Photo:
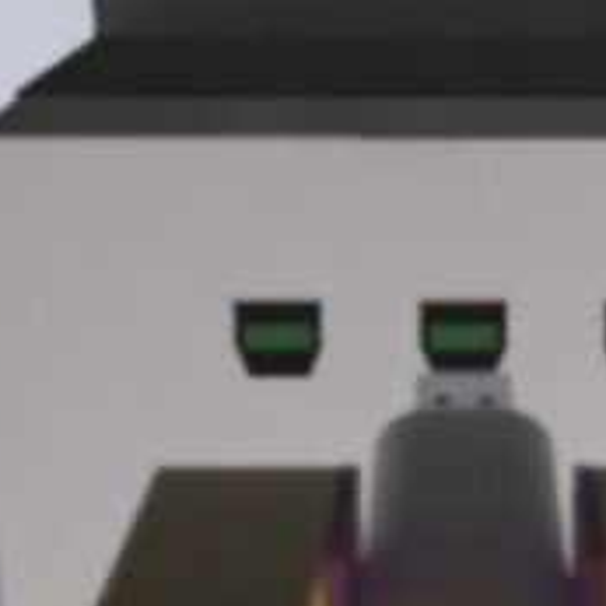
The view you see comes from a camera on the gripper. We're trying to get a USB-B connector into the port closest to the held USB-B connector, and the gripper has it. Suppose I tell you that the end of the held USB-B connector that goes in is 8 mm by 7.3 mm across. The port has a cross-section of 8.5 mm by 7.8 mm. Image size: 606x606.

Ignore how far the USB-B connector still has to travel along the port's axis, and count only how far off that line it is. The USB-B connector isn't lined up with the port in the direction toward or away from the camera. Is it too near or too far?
Too far
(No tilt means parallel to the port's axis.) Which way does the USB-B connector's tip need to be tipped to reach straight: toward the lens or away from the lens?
Away from the lens, by 6°.
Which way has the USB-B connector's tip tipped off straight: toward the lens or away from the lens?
Toward the lens, by 6°.
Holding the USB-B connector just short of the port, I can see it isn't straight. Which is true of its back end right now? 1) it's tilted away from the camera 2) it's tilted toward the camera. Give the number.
1
